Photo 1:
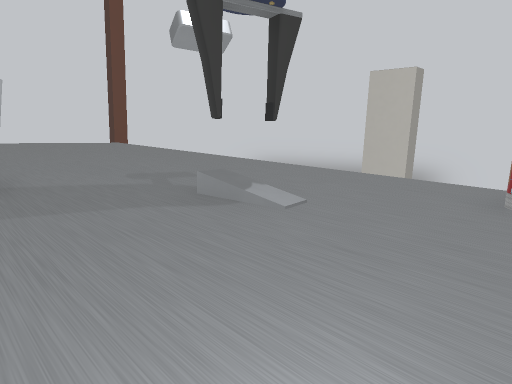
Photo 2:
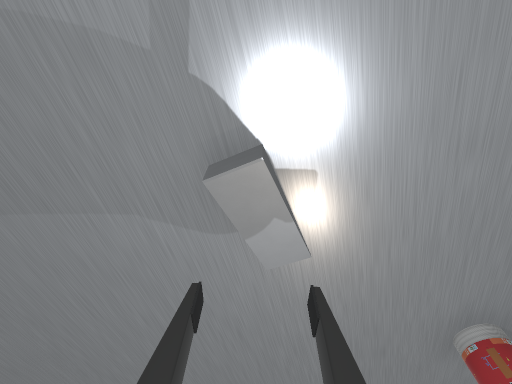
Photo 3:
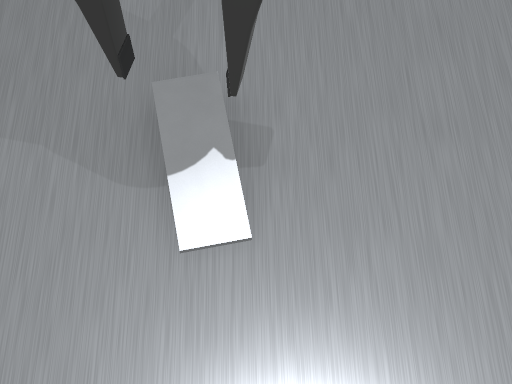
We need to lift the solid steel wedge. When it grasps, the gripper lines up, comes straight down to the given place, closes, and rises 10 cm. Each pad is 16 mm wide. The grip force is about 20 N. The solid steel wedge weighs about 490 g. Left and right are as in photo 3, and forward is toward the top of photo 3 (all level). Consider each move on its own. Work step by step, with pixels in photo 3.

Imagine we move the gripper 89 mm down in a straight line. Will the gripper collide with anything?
Path of the gripper's tip: [180, 77] to [196, 171]
Height above the table: 78 mm to -11 mm
After 67 mm, a finger hits the solid steel wedge at [236, 164].
Answer: Yes

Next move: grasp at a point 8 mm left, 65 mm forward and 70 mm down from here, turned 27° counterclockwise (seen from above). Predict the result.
Open fingertips: [143, 82] and [227, 65]
Their height above the table: 8 mm
Way in: clear.
Between the pads: nothing. They close 8 mm to the side of it.
Answer: The fingers miss it, and close on air.
